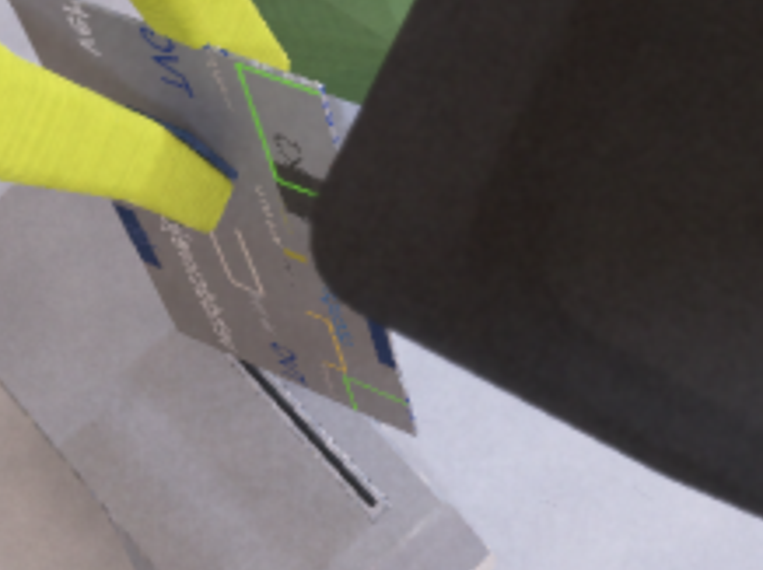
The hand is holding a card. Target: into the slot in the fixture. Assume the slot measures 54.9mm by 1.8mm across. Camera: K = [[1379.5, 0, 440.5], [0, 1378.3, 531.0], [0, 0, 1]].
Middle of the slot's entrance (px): [281, 402]
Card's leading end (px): [294, 381]
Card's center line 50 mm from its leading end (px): [223, 205]
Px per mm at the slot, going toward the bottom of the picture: 5.1
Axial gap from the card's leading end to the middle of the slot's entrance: 3 mm
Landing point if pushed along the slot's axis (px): [299, 386]
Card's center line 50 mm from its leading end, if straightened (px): [201, 283]
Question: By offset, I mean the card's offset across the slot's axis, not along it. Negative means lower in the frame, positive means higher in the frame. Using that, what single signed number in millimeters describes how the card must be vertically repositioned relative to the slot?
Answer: -3 mm
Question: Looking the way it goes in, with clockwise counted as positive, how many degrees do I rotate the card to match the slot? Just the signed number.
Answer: +21
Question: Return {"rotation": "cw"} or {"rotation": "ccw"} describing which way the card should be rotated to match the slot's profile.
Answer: {"rotation": "cw"}
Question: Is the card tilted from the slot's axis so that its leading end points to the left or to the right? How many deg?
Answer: Left, 3°
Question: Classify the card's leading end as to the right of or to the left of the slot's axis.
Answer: Right
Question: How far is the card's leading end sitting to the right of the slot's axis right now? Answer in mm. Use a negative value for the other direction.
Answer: 3
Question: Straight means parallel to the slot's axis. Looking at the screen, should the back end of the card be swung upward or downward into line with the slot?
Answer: downward
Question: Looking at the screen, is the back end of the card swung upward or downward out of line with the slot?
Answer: upward
